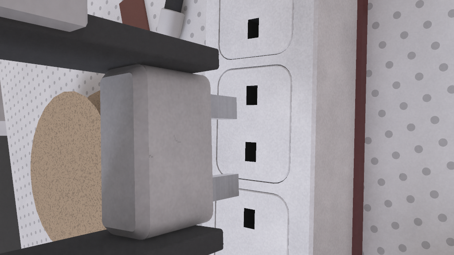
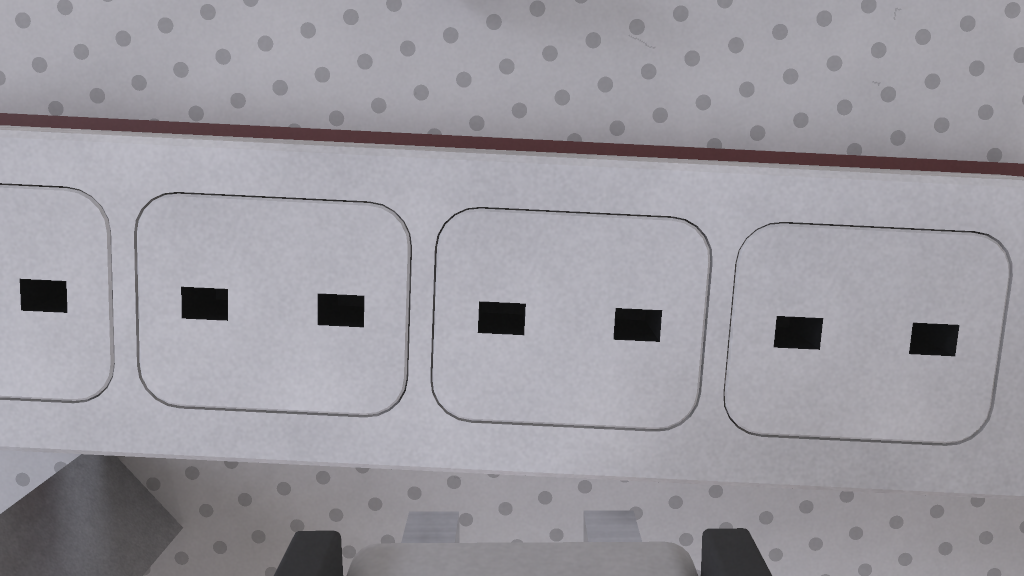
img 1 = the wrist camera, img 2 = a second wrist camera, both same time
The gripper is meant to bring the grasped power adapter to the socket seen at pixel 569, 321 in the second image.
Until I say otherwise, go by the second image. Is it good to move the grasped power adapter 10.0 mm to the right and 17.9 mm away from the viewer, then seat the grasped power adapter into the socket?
Not yet. That move goes the wrong way. Swing the grasped power adapter's tail end 3 degrees toward the viewer, pivoting on its leading end. Twist it 3 degrees clockwise, as seen from its tail end. Shift the grasped power adapter 10.0 mm to the right and 17.9 mm toward the viewer. Then guide it straight in.
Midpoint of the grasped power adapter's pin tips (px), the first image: [233, 146]
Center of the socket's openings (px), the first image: [251, 123]
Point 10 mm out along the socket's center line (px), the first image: [235, 123]
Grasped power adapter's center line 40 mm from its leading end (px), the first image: [121, 151]
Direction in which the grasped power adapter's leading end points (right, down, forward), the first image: [0.60, 0.01, 0.80]
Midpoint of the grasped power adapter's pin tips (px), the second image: [521, 523]
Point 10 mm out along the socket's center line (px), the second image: [573, 335]
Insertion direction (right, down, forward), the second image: [0.01, -0.17, 0.99]
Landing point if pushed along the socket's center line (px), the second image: [520, 433]
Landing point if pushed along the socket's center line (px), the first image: [294, 143]
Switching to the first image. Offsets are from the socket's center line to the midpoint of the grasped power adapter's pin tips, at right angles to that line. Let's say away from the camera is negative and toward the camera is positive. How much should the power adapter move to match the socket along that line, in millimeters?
-19.0 mm
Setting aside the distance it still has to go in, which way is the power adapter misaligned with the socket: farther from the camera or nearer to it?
Nearer
